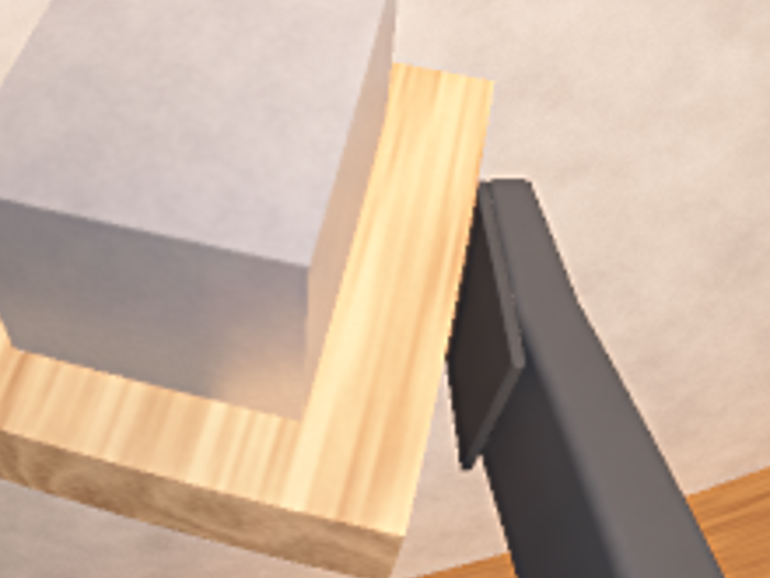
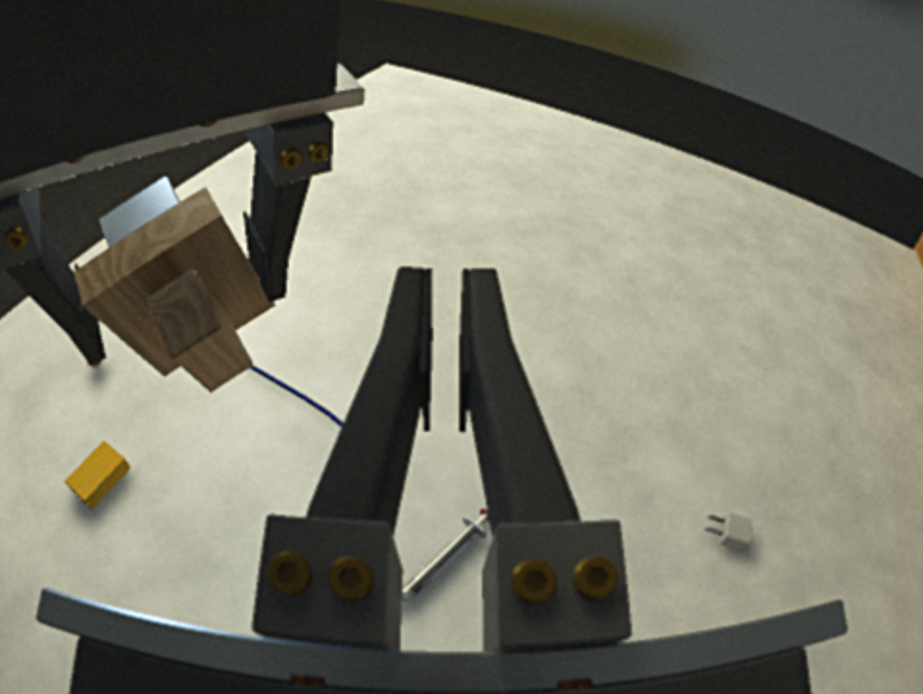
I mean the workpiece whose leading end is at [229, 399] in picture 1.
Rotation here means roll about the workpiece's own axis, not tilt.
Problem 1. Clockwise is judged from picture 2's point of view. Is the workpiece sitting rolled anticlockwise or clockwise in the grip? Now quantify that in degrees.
anticlockwise, 16.7 deg
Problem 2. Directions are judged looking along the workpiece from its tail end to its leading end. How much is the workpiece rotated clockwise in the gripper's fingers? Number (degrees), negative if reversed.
16.7
